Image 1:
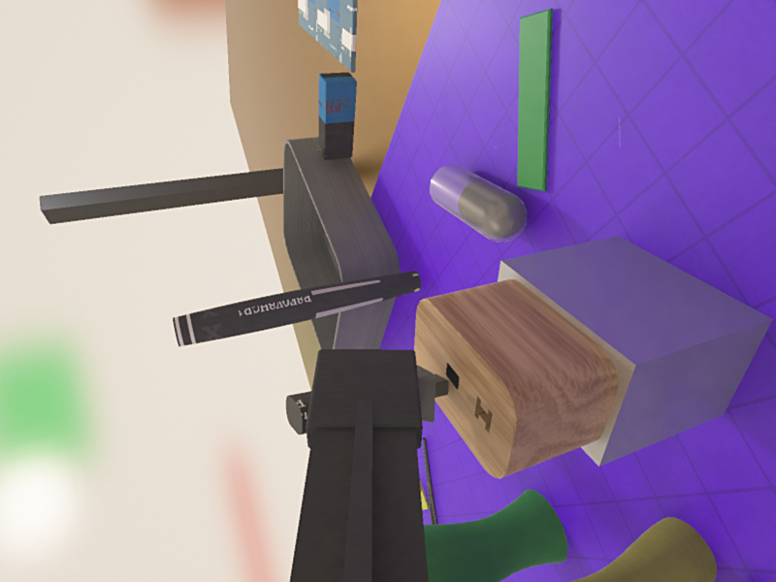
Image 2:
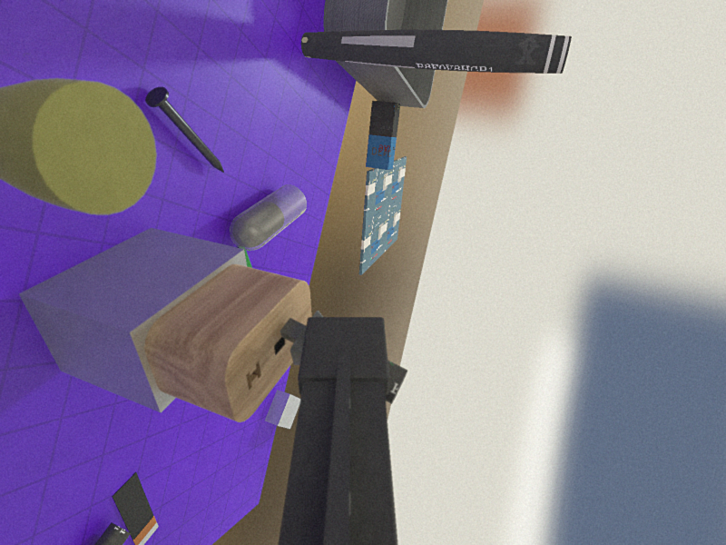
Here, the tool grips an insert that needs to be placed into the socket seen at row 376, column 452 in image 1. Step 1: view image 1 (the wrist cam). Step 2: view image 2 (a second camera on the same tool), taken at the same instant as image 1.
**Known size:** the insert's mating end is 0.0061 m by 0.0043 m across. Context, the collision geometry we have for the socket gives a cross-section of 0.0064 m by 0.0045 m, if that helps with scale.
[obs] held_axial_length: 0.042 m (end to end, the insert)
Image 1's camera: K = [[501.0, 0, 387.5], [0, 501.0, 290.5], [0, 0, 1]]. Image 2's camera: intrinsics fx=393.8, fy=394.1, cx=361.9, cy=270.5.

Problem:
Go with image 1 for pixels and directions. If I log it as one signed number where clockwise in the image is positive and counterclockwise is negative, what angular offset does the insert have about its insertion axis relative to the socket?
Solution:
-19°
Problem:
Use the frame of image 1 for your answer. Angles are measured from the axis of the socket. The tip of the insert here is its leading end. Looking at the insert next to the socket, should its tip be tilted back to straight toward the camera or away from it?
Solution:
Its tip should be tilted back toward the camera.
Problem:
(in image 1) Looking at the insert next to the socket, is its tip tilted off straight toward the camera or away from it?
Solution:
Its tip is tilted off away from the camera.
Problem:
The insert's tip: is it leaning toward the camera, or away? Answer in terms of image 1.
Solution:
away
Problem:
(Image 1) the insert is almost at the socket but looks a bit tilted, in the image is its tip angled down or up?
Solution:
its tip is angled down.
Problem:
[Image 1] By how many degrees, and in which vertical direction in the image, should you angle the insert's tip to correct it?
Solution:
4° up
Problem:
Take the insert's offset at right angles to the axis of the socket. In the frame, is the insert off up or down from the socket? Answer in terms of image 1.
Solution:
down
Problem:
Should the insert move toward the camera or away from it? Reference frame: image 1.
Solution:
toward
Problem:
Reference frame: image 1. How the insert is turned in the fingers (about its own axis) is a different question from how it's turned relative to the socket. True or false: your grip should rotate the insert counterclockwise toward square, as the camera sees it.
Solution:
False
